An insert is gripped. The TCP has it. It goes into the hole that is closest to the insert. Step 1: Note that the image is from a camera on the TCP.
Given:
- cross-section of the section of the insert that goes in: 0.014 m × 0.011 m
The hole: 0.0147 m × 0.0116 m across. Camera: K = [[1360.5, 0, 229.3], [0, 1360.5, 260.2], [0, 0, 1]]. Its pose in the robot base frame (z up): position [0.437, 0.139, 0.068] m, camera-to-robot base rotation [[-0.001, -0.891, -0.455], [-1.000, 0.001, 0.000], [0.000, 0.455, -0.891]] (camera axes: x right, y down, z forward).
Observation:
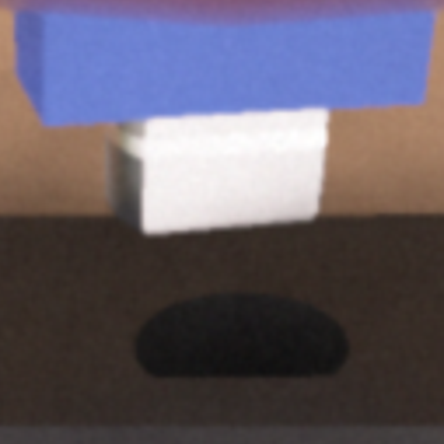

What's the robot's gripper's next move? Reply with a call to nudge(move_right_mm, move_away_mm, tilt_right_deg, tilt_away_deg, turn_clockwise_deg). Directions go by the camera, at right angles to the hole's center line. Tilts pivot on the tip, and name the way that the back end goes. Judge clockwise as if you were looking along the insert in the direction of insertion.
nudge(1.9, -0.8, -3, -1, 18)
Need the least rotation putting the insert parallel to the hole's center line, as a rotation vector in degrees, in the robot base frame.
[0, -1, 3]
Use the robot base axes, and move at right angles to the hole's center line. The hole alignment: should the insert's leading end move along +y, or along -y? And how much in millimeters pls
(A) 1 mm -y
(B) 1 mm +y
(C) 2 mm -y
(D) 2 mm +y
C
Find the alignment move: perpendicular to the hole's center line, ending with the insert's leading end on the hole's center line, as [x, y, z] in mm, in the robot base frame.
[0.0, -1.9, 0.8]
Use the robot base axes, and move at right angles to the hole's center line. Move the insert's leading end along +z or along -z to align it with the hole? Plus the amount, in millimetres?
1 mm +z
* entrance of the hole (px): (241, 343)
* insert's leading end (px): (212, 201)
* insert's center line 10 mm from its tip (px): (220, 54)
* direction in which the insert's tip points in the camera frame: [-0.06, 0.89, 0.45]
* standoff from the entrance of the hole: 10 mm
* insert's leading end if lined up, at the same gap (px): (242, 206)
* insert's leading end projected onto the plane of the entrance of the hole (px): (213, 337)
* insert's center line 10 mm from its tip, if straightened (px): (211, 54)
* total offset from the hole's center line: 2 mm
